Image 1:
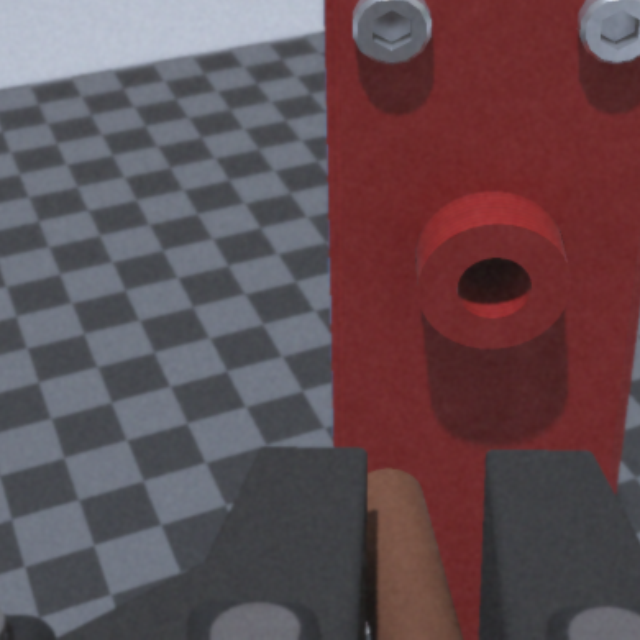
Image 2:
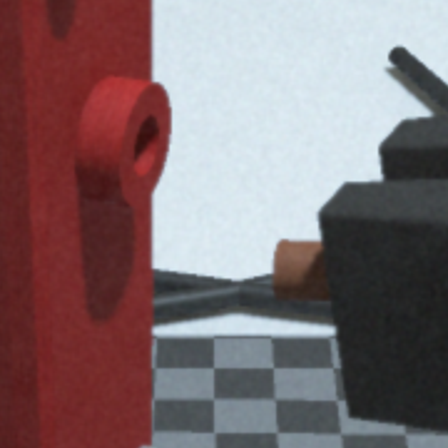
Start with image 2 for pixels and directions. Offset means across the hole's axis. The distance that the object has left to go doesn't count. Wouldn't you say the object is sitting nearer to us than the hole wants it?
Yes

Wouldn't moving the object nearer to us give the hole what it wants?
No

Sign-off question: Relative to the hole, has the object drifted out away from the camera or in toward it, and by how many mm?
In toward the camera, 5.7 mm

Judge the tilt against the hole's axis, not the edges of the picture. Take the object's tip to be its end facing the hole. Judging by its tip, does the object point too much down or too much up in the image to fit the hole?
down

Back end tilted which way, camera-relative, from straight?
Away from the camera.

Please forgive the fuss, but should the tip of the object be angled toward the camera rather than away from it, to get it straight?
No

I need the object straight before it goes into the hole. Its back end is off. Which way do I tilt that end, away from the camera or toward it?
Toward the camera.

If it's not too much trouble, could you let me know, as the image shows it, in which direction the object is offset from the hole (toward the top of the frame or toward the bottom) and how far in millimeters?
Toward the bottom of the frame, 10.2 mm
